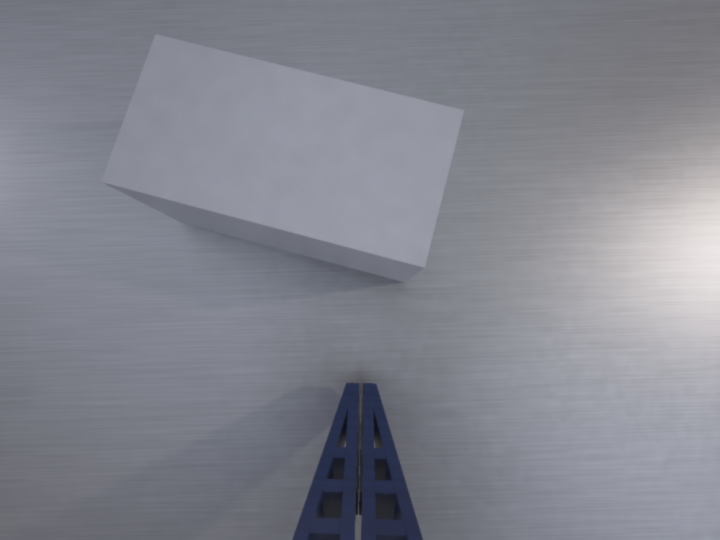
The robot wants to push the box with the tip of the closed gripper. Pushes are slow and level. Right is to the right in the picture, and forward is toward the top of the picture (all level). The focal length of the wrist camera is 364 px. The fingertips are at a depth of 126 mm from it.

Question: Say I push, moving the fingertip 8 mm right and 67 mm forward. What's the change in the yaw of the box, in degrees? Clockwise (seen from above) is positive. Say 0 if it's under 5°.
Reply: -26

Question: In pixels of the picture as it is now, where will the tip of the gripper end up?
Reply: (383, 206)

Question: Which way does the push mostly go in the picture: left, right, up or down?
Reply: up

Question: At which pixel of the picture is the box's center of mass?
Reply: (298, 176)
